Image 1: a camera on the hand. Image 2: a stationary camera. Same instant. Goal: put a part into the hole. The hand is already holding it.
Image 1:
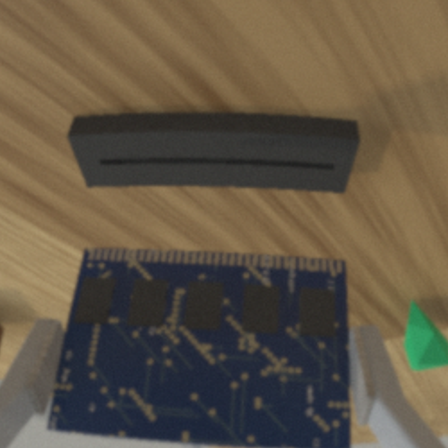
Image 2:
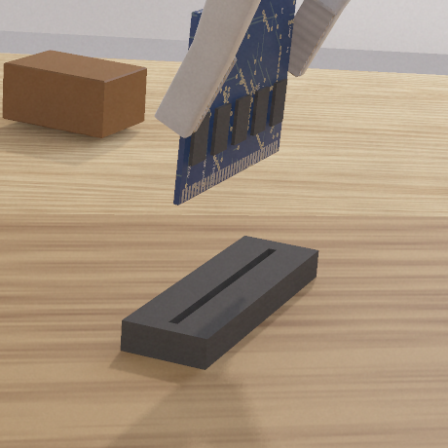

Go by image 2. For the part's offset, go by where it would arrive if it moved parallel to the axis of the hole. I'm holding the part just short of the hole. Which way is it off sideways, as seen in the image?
Left.
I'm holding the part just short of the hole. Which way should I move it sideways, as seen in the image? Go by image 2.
Right.
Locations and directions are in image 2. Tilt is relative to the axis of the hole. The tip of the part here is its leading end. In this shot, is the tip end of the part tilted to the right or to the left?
It's tilted to the left.
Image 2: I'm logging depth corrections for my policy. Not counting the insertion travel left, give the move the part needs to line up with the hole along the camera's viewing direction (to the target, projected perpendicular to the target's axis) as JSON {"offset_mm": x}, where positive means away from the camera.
{"offset_mm": 1.1}
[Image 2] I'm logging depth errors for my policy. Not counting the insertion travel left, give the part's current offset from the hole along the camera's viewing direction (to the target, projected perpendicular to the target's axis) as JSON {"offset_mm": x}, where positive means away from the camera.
{"offset_mm": -1.1}
